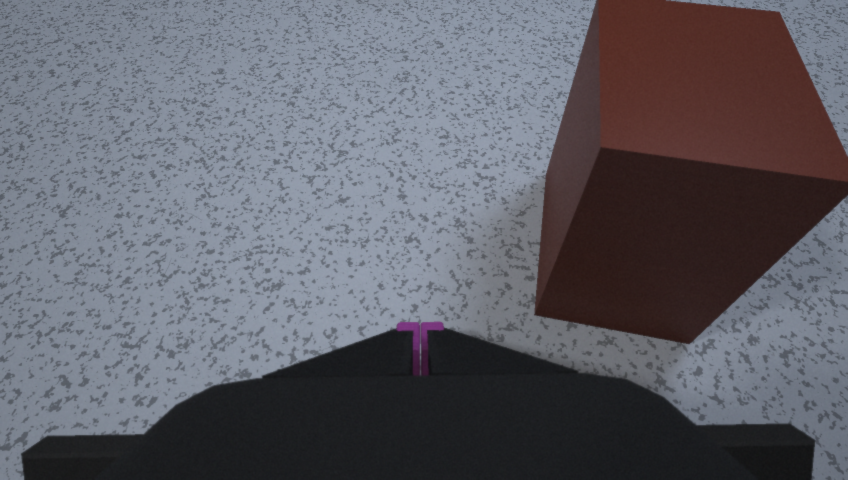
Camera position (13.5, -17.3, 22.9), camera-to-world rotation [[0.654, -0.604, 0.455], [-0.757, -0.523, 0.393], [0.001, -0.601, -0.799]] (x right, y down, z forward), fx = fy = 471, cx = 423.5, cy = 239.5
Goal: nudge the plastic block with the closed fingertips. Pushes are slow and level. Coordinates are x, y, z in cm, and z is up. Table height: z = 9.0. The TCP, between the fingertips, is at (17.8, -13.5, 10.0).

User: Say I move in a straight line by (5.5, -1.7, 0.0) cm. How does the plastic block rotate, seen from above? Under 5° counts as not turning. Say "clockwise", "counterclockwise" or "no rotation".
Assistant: counterclockwise
